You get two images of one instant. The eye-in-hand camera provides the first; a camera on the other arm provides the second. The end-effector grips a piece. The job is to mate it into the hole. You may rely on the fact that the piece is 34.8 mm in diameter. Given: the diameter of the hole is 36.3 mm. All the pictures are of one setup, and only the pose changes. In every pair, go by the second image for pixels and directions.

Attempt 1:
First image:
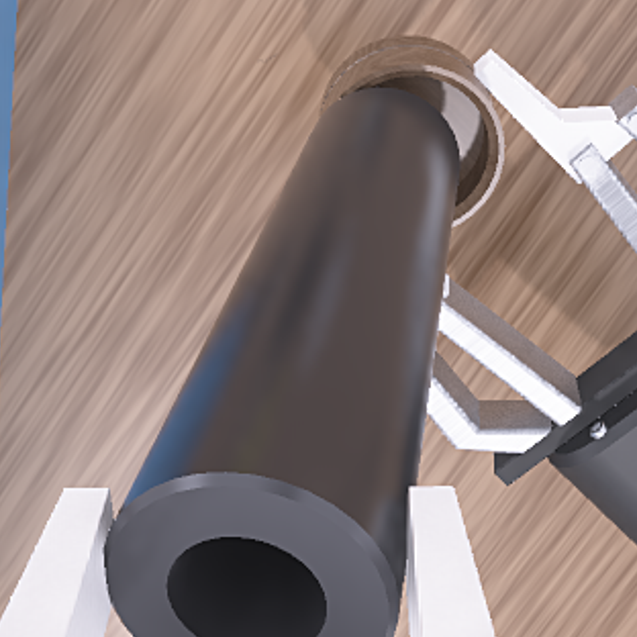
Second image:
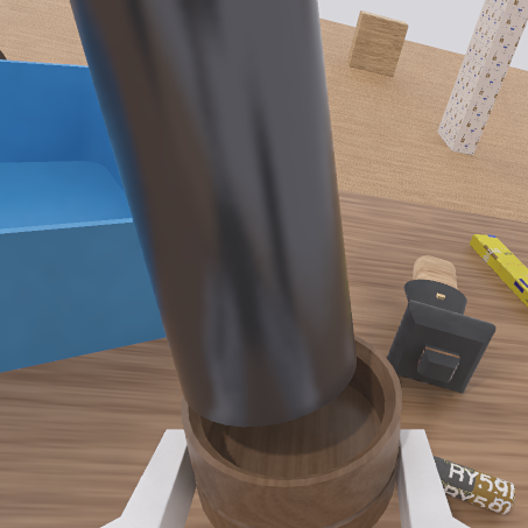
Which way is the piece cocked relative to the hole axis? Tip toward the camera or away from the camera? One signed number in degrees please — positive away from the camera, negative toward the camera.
-8

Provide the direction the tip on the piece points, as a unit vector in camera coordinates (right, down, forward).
[0.10, 0.88, 0.47]

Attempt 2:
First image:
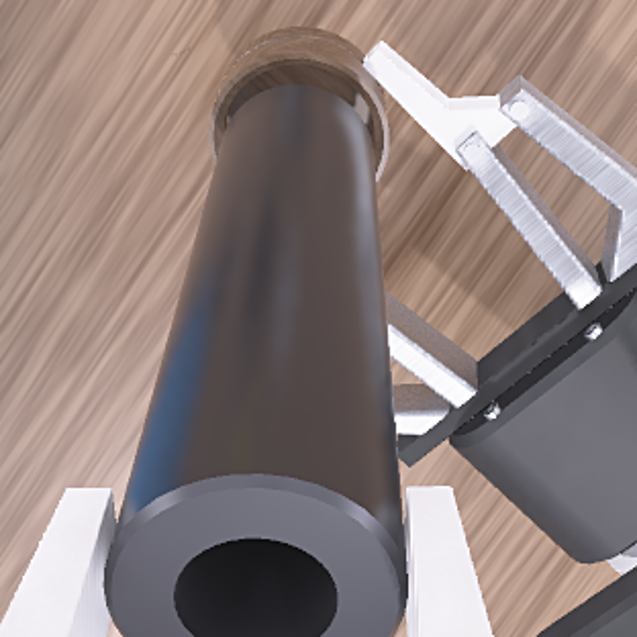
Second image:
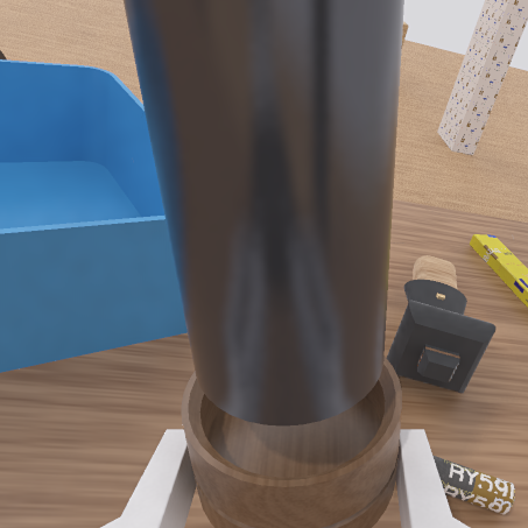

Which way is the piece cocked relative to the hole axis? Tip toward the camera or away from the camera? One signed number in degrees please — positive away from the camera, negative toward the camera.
0

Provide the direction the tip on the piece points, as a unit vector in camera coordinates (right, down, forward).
[0.00, 0.82, 0.57]

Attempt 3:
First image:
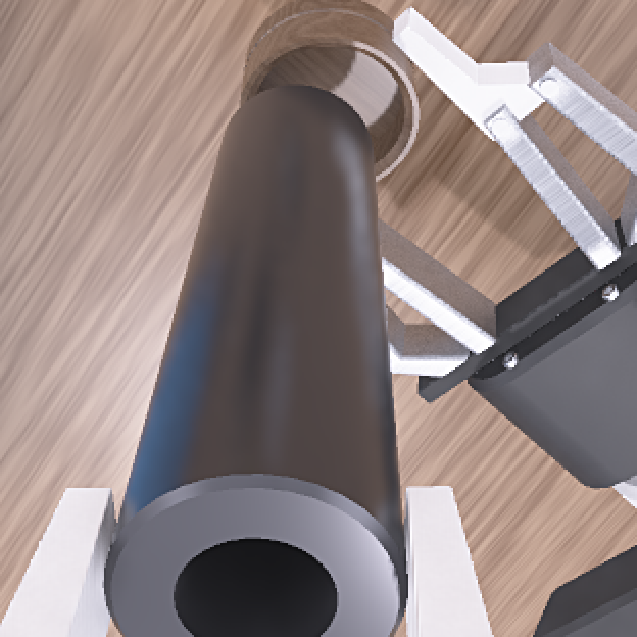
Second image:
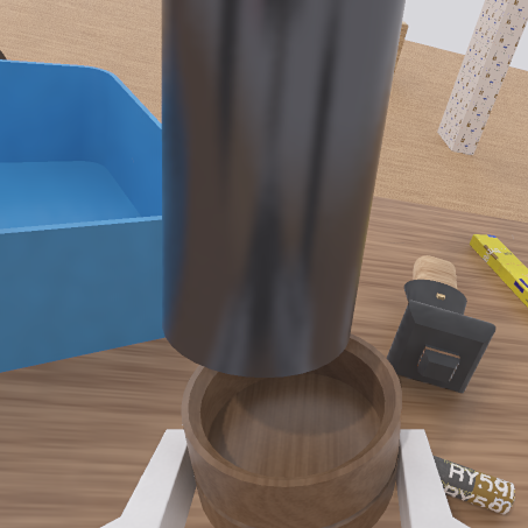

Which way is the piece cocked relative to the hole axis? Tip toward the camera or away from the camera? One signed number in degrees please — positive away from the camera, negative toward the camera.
-7

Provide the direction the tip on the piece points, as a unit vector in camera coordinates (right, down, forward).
[-0.13, 0.89, 0.44]
